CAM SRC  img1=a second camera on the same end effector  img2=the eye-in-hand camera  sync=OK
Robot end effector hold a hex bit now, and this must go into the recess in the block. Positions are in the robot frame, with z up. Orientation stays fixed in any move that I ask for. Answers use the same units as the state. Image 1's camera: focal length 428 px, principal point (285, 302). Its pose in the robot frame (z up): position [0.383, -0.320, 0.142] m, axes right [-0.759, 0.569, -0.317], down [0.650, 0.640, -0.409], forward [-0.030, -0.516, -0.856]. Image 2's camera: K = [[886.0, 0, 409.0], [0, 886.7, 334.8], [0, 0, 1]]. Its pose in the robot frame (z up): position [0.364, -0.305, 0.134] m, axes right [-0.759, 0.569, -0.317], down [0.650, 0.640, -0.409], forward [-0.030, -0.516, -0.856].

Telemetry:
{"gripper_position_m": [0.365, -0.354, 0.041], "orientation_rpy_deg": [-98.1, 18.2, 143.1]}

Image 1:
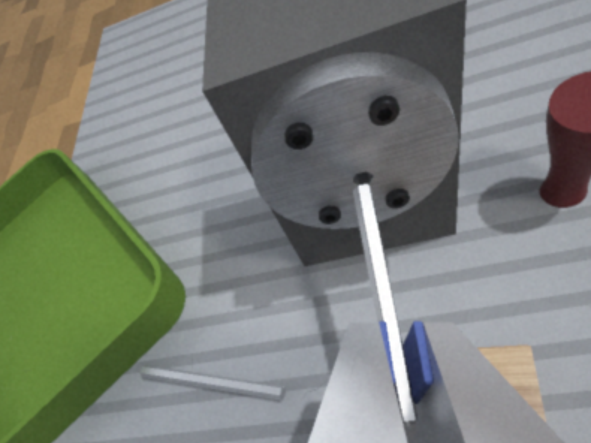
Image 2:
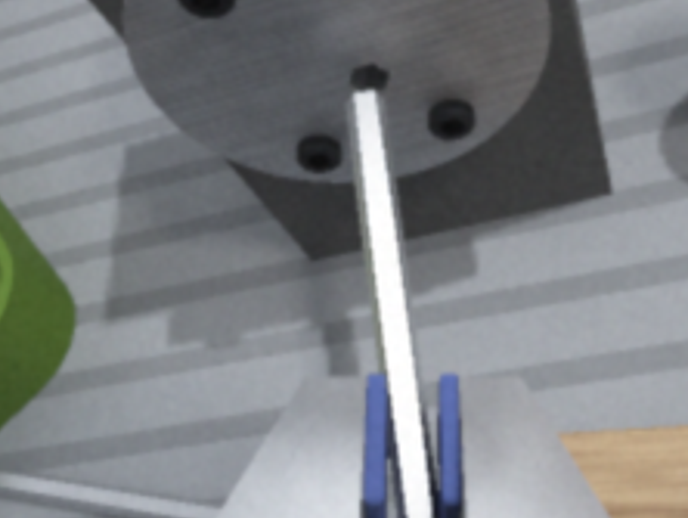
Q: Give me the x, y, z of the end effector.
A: [0.365, -0.354, 0.041]
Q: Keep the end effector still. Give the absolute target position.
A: [0.365, -0.354, 0.041]
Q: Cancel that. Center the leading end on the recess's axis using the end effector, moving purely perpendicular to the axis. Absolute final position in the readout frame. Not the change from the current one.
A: [0.364, -0.354, 0.041]
